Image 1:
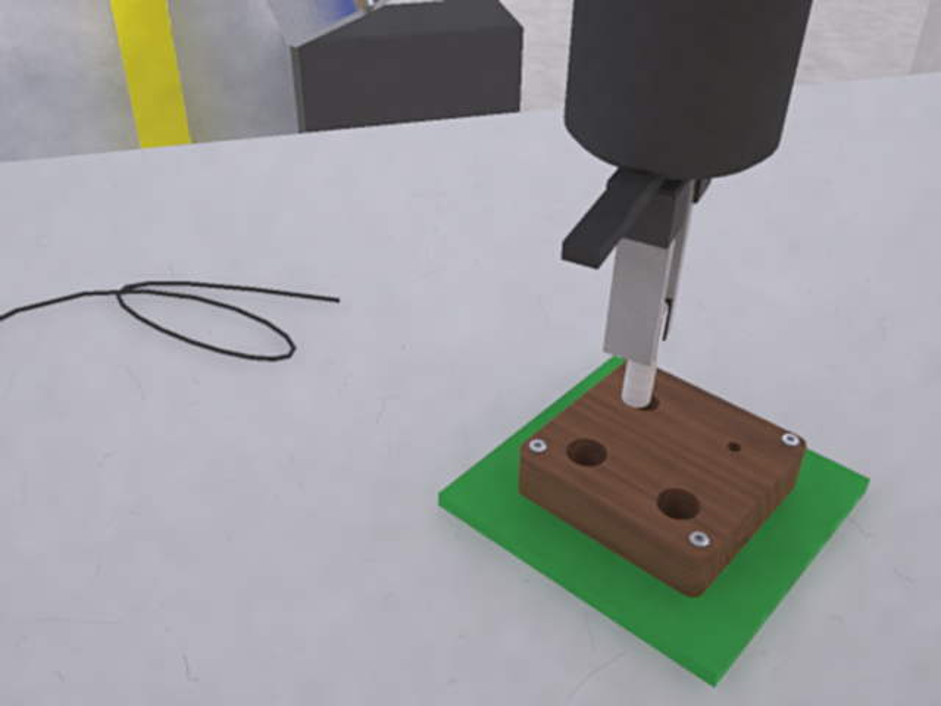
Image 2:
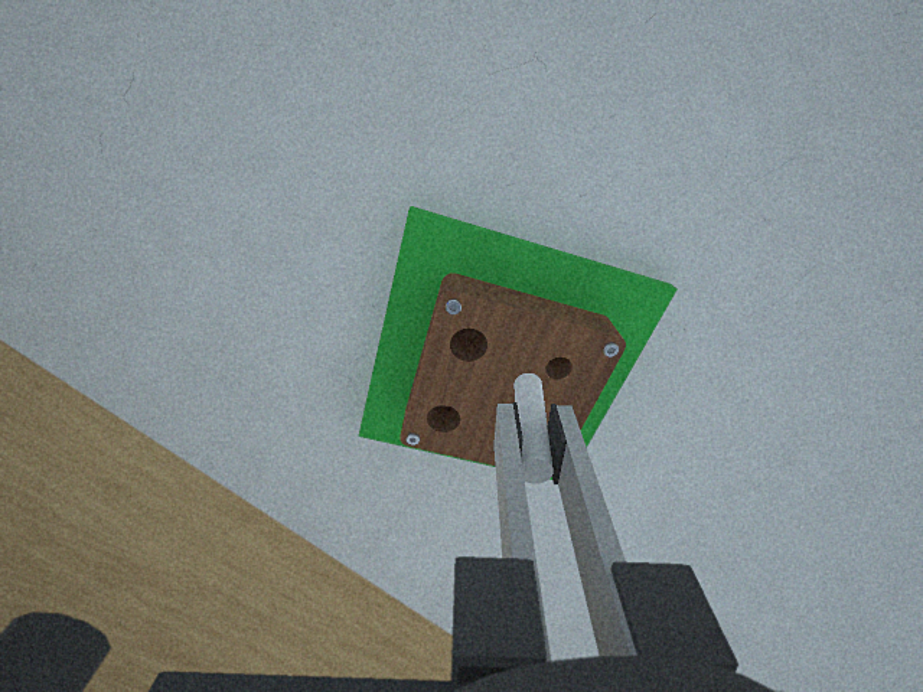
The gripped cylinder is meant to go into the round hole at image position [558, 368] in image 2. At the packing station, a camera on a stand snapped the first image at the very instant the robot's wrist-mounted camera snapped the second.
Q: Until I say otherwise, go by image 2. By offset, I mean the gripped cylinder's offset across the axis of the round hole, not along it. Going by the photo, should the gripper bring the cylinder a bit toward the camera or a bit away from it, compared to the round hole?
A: A bit away from the camera, 5.1 mm.
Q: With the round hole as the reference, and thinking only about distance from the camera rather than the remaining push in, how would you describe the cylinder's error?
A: Closer to the camera than the target
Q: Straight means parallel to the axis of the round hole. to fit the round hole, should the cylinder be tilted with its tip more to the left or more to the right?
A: left
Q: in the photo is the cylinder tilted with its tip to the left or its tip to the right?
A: right
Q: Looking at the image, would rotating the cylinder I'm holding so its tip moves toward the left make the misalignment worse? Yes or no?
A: No
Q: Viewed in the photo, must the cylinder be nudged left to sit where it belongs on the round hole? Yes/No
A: No
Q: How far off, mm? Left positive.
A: 12.4 mm
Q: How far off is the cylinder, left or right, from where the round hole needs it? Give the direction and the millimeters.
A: 12.4 mm left
